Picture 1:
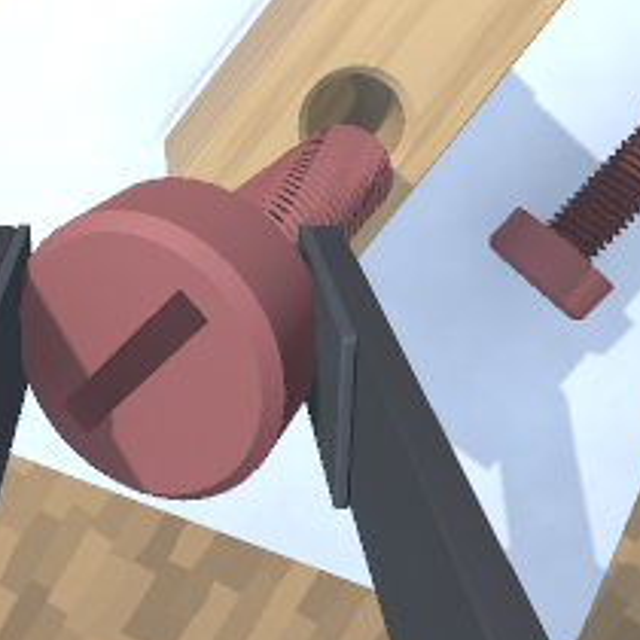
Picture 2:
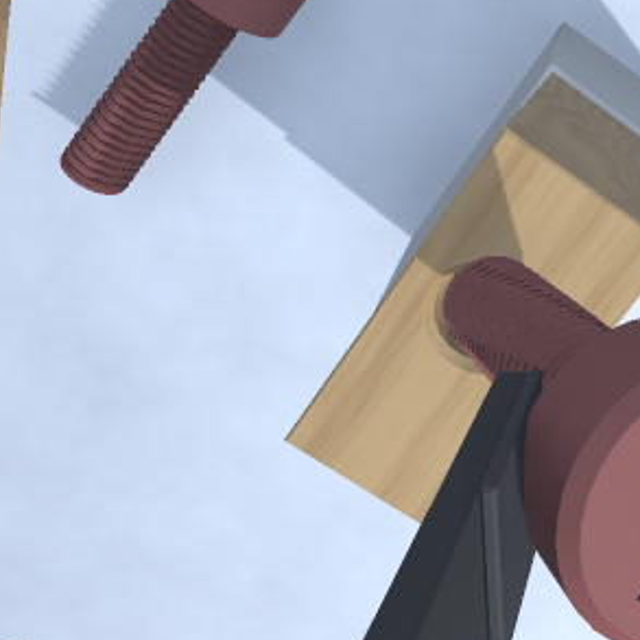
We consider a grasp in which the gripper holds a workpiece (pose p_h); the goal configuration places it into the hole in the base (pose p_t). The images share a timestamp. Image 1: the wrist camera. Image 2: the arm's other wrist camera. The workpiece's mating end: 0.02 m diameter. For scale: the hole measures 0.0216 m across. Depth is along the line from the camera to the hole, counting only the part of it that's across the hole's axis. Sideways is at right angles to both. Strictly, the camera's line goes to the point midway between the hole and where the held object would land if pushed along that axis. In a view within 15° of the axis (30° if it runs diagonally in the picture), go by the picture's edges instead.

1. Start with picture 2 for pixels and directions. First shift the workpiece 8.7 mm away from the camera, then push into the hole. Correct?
Not yet. Tilt the workpiece's rear end 23° left and 19° away from the camera, pivoting on its leading end. Then make that move, and push it straight in.
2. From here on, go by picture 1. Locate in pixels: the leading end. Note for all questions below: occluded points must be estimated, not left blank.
(346, 169)
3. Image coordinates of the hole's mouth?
(357, 124)
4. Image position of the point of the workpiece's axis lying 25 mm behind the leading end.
(305, 206)
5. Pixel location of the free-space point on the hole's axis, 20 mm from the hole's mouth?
(380, 142)
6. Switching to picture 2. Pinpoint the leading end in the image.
(491, 303)
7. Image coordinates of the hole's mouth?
(483, 319)
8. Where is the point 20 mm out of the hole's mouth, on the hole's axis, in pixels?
(460, 363)
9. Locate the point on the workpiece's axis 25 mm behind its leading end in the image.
(534, 342)
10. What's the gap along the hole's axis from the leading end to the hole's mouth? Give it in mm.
9.3 mm
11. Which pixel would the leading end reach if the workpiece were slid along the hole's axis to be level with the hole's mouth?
(500, 285)
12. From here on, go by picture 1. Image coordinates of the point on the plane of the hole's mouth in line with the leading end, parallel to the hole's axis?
(336, 159)
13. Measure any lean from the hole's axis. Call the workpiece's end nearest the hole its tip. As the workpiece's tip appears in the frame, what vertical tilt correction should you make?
Tip tilted down
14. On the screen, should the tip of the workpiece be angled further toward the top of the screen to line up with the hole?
No
